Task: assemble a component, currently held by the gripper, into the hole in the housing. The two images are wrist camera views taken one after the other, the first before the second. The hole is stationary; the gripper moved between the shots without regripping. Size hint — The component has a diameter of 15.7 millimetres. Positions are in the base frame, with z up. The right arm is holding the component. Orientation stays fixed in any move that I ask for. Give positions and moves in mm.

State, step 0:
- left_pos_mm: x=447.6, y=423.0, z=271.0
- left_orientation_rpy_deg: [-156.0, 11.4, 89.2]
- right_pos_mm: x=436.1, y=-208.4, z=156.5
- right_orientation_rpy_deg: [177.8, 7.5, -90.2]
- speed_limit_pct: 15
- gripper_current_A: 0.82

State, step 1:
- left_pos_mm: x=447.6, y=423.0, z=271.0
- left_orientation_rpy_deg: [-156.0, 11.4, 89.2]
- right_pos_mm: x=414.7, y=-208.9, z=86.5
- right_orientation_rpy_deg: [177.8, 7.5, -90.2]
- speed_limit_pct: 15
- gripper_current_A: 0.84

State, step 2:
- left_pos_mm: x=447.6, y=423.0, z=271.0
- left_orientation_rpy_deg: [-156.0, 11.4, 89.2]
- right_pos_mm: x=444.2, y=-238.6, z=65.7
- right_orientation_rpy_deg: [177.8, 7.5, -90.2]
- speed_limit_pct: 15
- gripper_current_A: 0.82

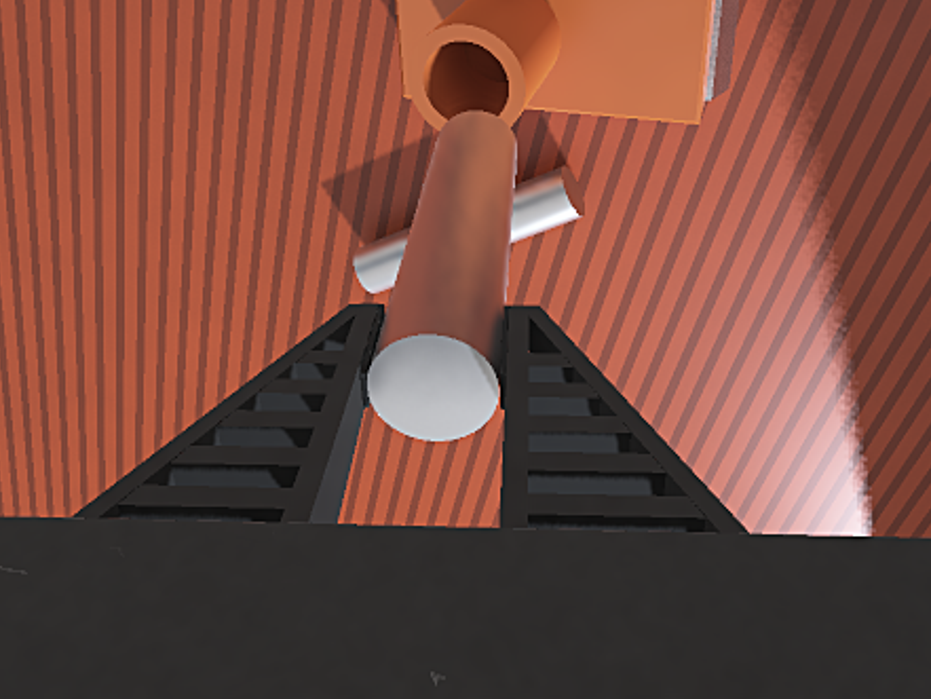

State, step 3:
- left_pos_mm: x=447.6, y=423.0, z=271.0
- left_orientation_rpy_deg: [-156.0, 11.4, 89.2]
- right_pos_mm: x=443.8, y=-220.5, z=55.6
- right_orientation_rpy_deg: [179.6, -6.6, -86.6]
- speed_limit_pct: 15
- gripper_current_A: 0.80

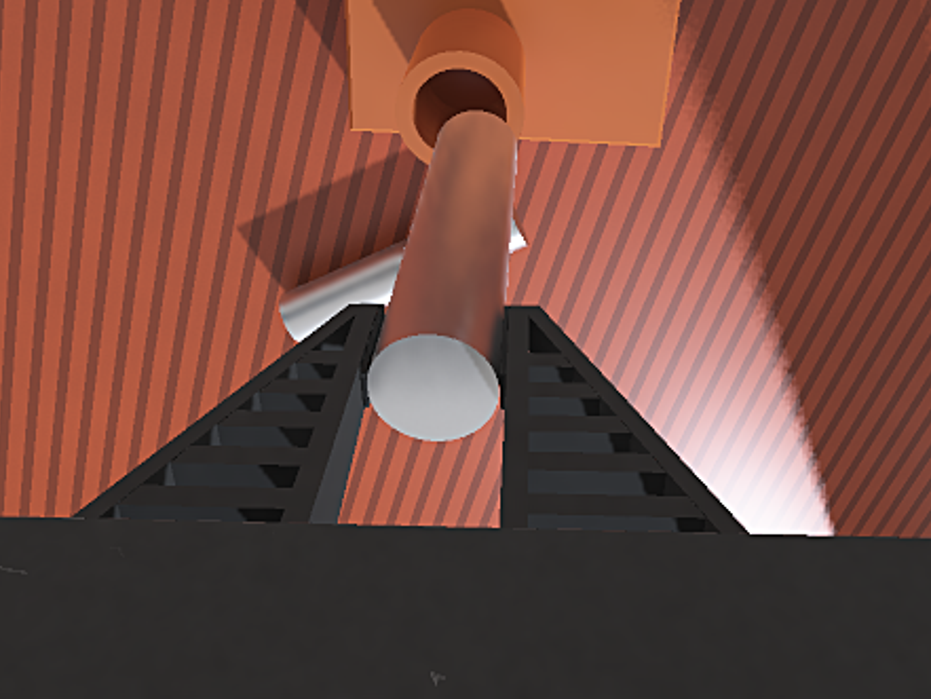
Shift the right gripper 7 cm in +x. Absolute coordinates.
x=513.8, y=-220.5, z=55.6
